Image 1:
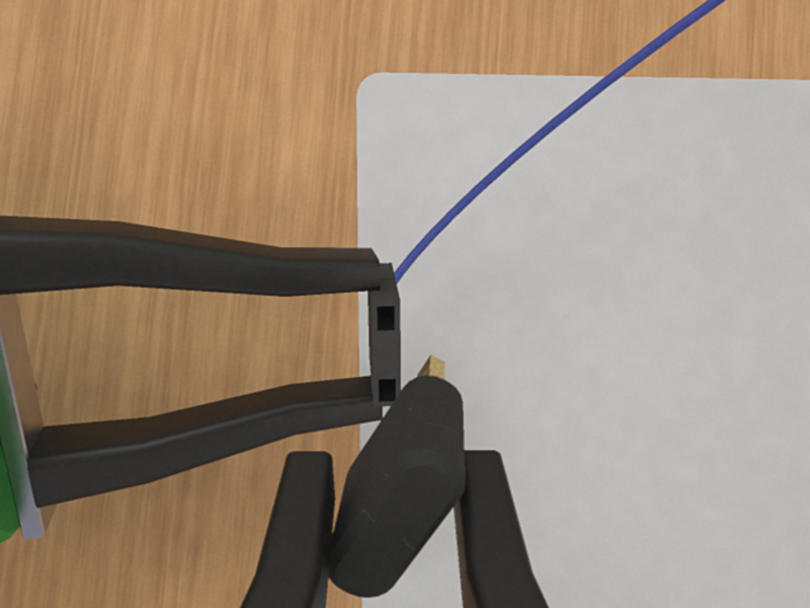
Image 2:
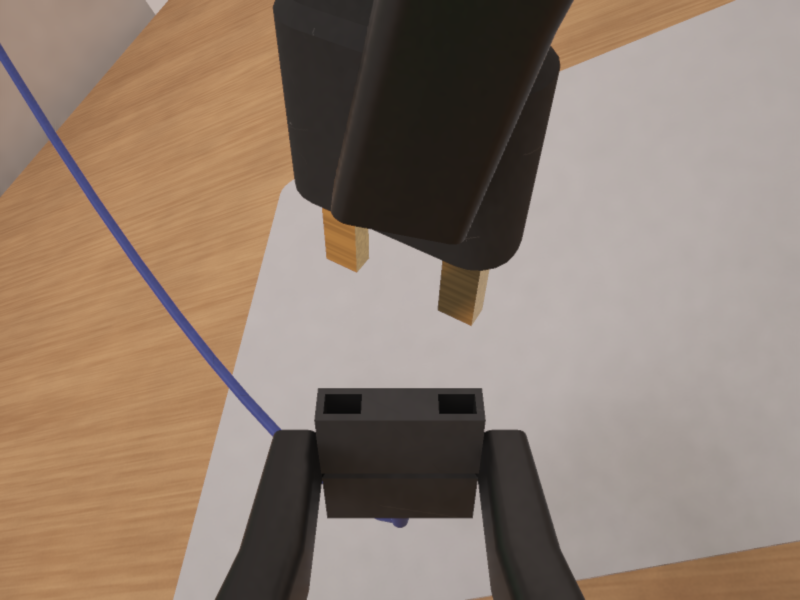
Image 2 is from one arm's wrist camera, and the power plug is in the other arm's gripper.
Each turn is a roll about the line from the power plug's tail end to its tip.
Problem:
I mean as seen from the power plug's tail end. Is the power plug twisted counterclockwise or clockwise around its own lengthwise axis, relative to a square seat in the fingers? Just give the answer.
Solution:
Clockwise
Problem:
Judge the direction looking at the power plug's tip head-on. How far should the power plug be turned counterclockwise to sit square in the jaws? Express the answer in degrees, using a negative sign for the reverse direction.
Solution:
-29.9
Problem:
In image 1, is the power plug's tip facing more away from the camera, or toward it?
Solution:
Away
